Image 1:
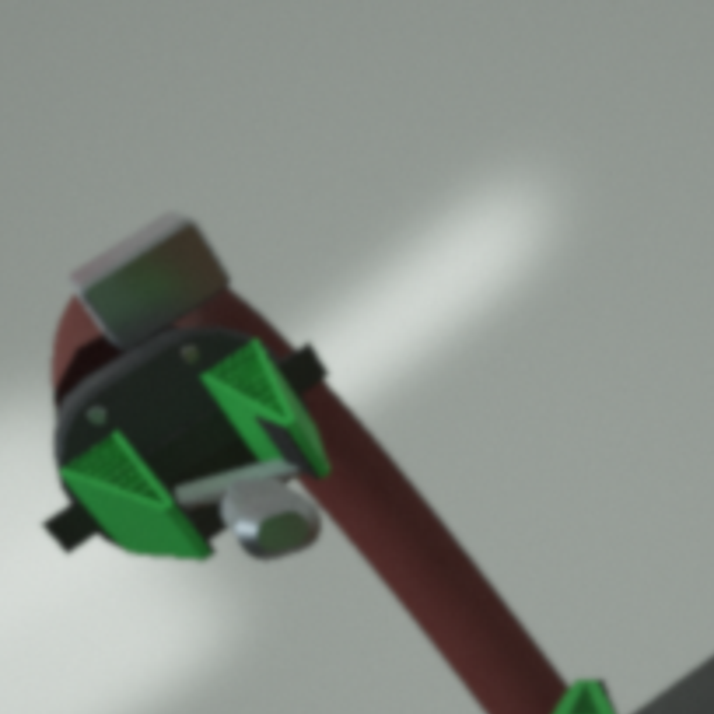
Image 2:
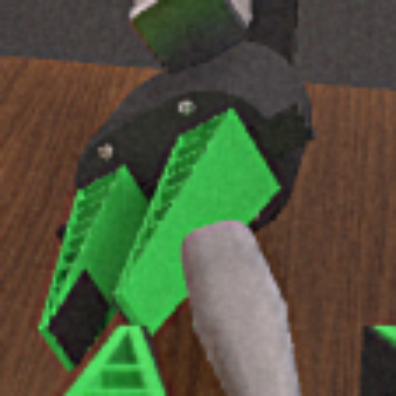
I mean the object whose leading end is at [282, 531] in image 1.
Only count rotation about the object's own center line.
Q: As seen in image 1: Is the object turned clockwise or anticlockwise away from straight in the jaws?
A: Clockwise
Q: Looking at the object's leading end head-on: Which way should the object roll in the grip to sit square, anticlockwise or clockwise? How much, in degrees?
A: Anticlockwise, 18°
